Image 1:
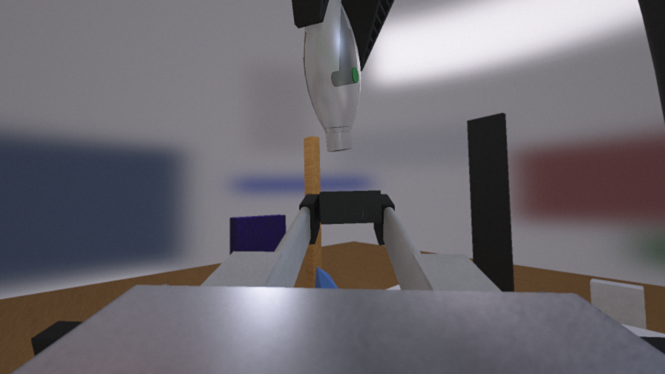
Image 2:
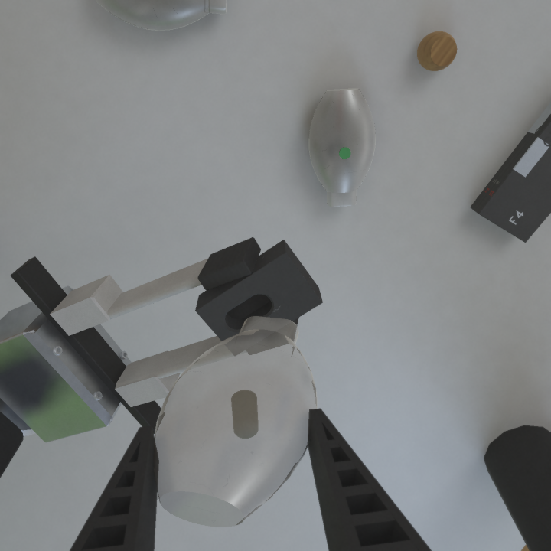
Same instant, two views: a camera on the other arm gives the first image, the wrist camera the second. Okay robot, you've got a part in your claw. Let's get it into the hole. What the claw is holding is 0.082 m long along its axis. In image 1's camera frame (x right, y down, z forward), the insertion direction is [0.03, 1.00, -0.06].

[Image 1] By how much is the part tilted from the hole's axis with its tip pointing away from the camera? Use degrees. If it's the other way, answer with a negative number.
+14

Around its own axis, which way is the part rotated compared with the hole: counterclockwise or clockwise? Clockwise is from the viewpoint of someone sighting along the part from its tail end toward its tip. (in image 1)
clockwise

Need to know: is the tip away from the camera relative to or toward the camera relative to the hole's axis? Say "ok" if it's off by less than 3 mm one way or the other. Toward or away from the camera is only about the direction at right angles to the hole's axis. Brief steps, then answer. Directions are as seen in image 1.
Image 1: tip at [340, 150], hole at [345, 192]
Image 2: tip at [271, 327], hole at [248, 313]
Let g be the gap along the axis, d the offset away from image 1's camera, and s the offset to the right in image 1
s ≈ -2.4 mm
In image 1 it looks 26.0 mm out along the axis: 1.0 g - 0.04 d = 26.0
In image 2 it looks 9.4 mm across the axis (right is positive): 0.85 d + 0.52 s = 9.4
Solving: g = 26.5 mm, d = 12.5 mm
So: away

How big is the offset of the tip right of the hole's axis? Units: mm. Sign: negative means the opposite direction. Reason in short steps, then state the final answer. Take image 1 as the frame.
Tip at [340, 150], hole at [345, 192]
Gap along the axis ≈ 26.5 mm
Pushed straight in, it lands at [341, 193]
Its miss has a component of 4.1 px left
Scale that way ≈ 1.72 px/mm
Offset = 4.1 / 1.72 = 2.4 mm
So: -2.4

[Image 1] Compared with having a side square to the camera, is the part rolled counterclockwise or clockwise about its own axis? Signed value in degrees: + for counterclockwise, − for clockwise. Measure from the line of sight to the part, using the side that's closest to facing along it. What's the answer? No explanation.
-28

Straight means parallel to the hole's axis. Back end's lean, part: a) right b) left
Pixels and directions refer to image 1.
b
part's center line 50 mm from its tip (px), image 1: [333, 63]
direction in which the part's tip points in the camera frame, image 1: [0.09, 0.98, 0.19]
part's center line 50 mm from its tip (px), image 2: [236, 418]
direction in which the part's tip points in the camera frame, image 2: [0.21, -0.47, 0.86]
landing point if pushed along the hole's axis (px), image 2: [269, 297]

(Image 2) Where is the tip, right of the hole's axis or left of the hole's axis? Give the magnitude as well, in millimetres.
right, 9.8 mm
